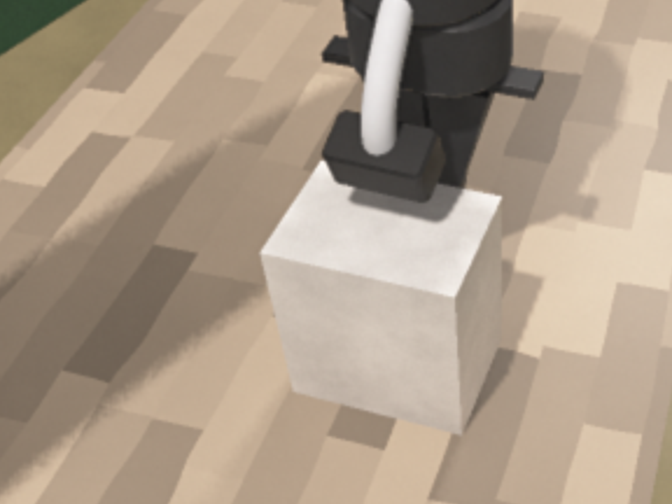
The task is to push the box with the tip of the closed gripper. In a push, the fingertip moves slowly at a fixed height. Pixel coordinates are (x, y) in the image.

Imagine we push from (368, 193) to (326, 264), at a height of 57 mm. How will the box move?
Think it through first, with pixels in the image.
In the image, it goes mostly down.
The center of mass is at (392, 299). Projected to the push's height, it's at (391, 287).
The push's line passes left of the center of mass.
Pushing down, left of the center of mass, turns it counterclockwise.
Answer: It slides, and turns counterclockwise by about 25° (seen from above).
